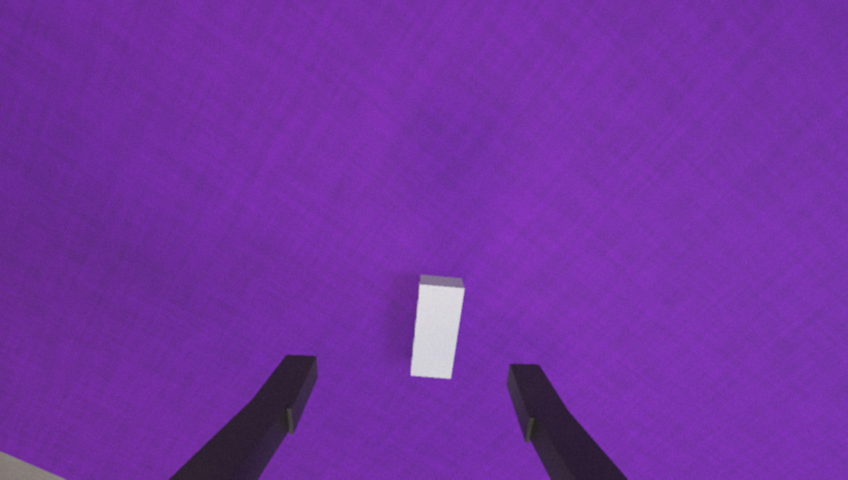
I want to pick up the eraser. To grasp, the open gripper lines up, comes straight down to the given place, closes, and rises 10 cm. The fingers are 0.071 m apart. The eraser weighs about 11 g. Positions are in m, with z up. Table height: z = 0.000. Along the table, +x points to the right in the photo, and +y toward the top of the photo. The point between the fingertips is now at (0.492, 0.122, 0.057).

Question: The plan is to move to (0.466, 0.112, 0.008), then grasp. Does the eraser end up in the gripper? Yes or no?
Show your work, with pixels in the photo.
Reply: Open fingertips: (298, 320) and (434, 326)
Their height above the table: 0.008 m
Way in: a finger hits the eraser at (437, 322).
Answer: No

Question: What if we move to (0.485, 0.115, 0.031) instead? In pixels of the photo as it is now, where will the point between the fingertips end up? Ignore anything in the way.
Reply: (399, 344)
